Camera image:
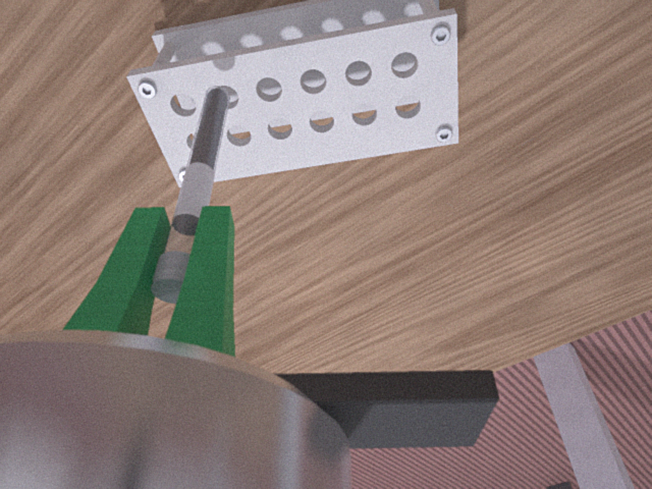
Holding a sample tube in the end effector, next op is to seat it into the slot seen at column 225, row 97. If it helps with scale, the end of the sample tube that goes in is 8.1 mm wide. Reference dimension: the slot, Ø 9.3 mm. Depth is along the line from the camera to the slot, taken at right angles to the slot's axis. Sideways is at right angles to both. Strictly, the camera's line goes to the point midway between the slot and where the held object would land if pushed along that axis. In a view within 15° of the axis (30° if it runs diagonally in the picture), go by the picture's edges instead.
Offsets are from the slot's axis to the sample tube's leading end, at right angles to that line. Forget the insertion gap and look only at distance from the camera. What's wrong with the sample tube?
Too close to the camera.
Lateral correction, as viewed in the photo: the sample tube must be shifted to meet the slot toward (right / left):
Right
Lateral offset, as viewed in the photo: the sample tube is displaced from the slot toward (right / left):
Left
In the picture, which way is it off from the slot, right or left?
left
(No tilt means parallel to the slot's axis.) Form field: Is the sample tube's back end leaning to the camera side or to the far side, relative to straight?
The back end leans 5° to the far side.
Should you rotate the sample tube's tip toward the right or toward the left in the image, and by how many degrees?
Toward the right, 2°
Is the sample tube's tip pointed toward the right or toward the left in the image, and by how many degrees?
Toward the left, 2°
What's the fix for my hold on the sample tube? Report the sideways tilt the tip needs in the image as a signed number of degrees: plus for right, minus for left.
2°
